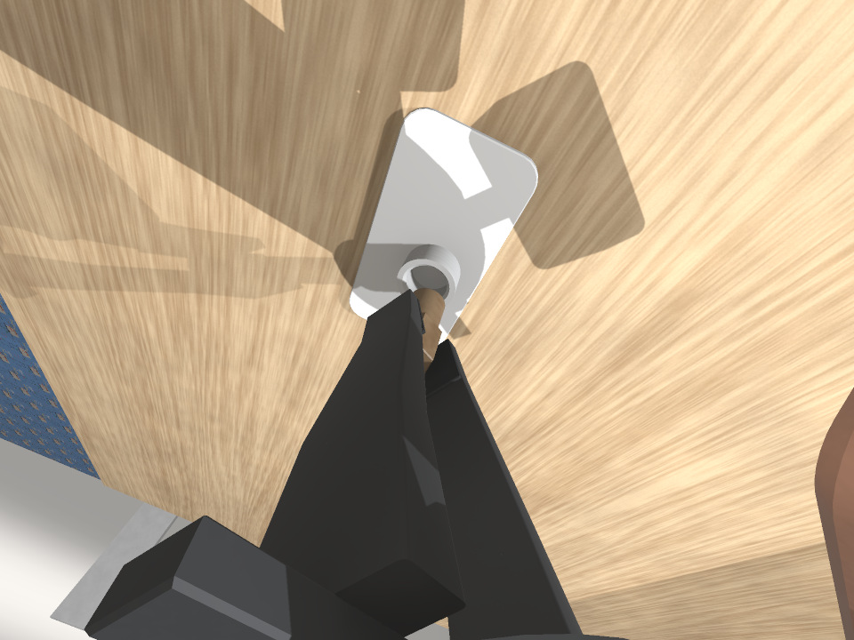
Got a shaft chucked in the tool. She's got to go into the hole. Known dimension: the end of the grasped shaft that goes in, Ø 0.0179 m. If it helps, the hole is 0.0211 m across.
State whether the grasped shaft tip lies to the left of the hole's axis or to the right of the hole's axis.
right
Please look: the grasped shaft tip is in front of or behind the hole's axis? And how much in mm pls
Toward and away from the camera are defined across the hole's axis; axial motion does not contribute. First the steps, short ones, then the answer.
Tip at (428, 301), hole at (425, 285)
Gap along the axis ≈ 6.2 mm
Pushed straight in, it lands at (430, 294)
Its miss has a component of 5.7 px away from the viewer
Scale that way ≈ 1.6 px/mm
Offset = 5.7 / 1.6 = 3.6 mm
Final answer: behind, 3.6 mm
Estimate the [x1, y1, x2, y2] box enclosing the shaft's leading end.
[414, 289, 441, 312]
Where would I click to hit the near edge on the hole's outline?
(432, 269)
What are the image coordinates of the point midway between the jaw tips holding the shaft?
(412, 333)
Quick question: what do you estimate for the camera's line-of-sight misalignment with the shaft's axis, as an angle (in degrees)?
38°
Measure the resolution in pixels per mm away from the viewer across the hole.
1.6
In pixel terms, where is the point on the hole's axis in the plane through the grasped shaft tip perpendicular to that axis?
(422, 292)
